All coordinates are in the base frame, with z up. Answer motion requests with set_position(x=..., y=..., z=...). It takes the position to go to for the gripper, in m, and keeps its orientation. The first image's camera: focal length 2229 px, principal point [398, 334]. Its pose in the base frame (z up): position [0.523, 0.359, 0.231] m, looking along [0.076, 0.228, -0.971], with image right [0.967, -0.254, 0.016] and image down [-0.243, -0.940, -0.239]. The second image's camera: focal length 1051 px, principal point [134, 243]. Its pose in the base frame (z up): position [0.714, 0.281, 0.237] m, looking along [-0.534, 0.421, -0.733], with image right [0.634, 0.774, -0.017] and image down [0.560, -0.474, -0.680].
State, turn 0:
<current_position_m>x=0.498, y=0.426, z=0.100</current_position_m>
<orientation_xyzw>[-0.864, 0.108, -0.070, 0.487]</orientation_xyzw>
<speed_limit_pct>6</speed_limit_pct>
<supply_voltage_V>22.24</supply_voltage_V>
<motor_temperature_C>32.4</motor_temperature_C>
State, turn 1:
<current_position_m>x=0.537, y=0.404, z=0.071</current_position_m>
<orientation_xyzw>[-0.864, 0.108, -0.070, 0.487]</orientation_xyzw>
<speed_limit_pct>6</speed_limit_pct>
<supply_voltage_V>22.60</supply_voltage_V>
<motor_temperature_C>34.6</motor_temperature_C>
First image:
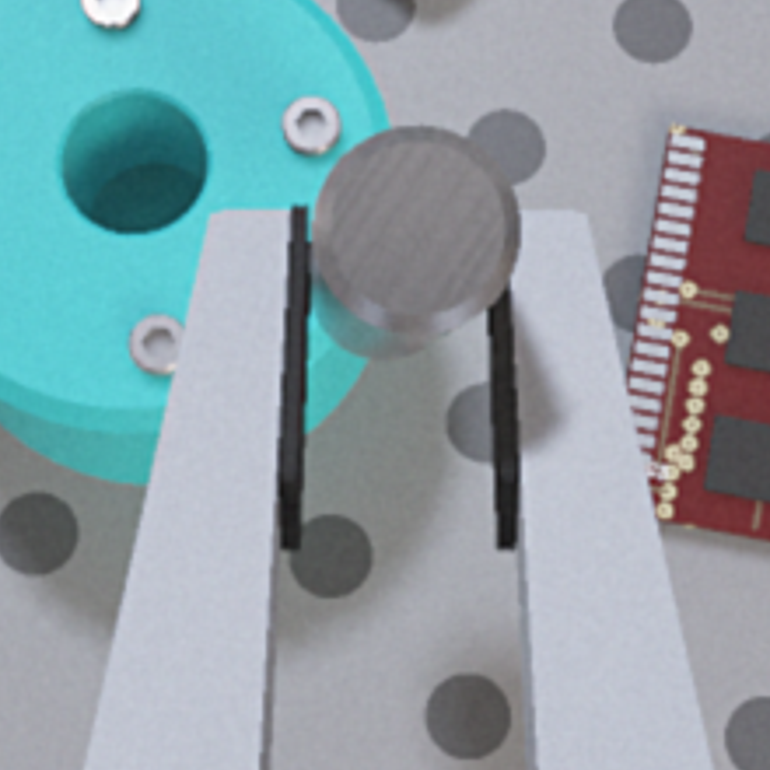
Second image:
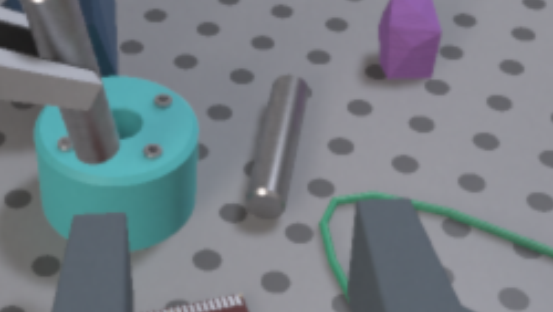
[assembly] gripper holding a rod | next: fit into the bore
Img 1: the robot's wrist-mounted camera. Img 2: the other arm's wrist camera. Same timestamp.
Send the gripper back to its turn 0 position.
set_position(x=0.498, y=0.426, z=0.100)
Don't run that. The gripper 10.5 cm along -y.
set_position(x=0.537, y=0.299, z=0.071)
